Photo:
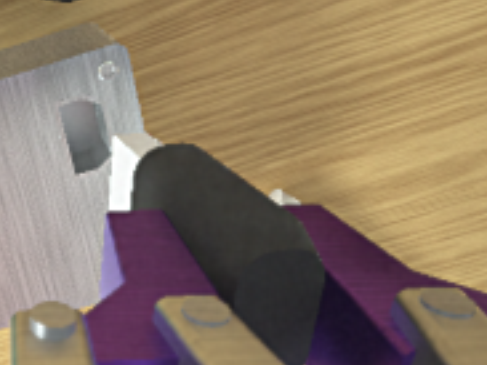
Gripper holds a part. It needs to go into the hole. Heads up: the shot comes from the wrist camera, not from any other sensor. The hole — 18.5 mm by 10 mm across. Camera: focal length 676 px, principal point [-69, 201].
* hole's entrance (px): [86, 135]
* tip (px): [136, 181]
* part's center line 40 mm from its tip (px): [249, 297]
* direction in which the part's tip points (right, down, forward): [-0.07, -0.39, 0.92]
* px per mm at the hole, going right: 4.1
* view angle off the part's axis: 29.8°
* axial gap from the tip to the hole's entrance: 44.0 mm
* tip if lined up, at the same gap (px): [133, 212]
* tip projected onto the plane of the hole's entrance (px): [88, 111]
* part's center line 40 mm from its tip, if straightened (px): [220, 302]
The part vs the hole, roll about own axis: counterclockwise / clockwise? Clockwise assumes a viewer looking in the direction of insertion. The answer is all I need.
clockwise
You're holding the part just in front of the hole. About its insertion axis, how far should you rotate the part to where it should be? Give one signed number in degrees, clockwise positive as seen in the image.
-15.6°
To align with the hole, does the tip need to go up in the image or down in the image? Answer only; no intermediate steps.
down
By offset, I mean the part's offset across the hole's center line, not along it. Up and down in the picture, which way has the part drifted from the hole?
Up
